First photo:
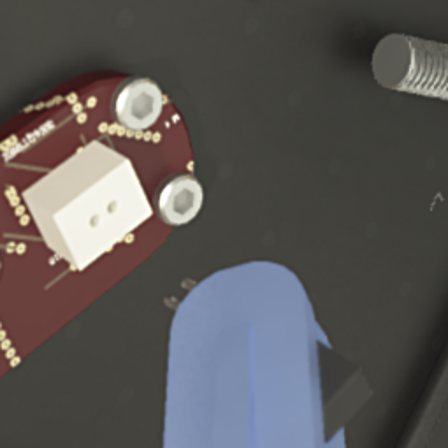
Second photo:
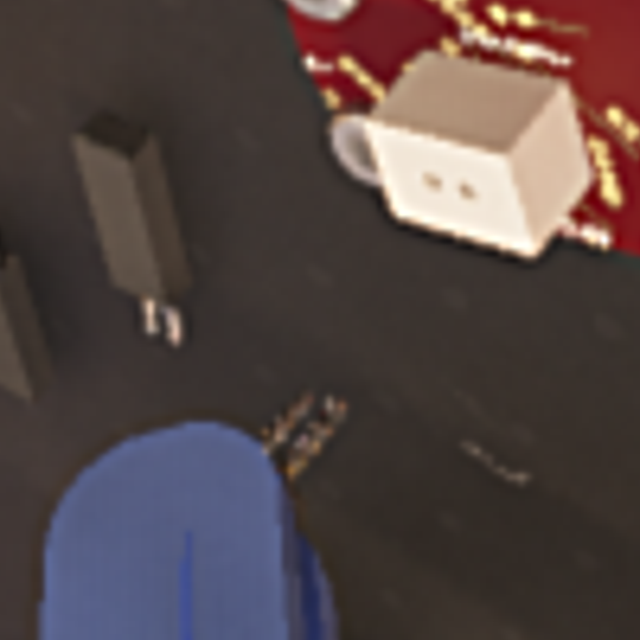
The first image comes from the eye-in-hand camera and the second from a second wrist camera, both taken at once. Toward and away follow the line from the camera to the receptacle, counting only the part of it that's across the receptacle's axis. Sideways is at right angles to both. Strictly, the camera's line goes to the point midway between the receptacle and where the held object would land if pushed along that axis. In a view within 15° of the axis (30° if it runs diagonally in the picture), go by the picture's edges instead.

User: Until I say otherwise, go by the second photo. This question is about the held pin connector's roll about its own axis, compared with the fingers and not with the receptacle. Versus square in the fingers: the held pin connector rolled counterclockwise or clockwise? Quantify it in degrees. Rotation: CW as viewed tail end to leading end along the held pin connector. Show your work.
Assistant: Across its leading end, its midline runs from [300, 393] to [346, 406]
Square in the fingers, that would run from [299, 392] to [346, 407]
So it's rolled about 2° counterclockwise
Final answer: 2° counterclockwise
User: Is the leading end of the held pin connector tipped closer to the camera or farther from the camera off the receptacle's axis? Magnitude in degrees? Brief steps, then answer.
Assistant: Leading end at [322, 399]
10 mm back along its center line: [220, 527]
If it were straight, that would be at [220, 527]
The difference has a component of 0.0 px closer to the camera
At about 7.16 px/mm, that's 0.0 / 7.16 = 0.0 mm
Its tail end leans asin(0.0 / 10) = 0° that way
Final answer: 0°
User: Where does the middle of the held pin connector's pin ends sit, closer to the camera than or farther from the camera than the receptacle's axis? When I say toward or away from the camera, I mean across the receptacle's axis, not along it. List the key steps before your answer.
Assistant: The second photo: leading end at [322, 399], receptacle at [448, 187]
The first photo: leading end at [176, 290], receptacle at [104, 214]
Let g be the gap along the axis, d the offset away from the second photo's camera, and s the offset to the right in the second photo
s ≈ 2.1 mm
In the second photo it looks 14.0 mm out along the axis: 0.84 g + 0.54 d = 14.0
In the first photo it looks 2.4 mm across the axis (down is positive): -0.9 d + 0.43 s = 2.4
Solving: g = 17.7 mm, d = -1.7 mm
Final answer: closer
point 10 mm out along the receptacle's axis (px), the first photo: [153, 246]
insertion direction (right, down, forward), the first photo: [-0.60, -0.18, 0.78]
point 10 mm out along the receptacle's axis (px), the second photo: [360, 295]
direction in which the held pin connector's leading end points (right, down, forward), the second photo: [0.61, -0.57, 0.55]
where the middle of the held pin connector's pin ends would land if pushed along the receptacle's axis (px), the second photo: [484, 197]
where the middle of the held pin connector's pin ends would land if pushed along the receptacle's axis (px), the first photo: [85, 228]
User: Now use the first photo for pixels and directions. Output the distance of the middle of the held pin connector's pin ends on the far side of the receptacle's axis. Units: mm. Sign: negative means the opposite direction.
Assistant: -1.1
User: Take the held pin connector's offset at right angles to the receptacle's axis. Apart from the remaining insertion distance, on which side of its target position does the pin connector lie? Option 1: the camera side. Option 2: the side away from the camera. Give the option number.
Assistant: 1
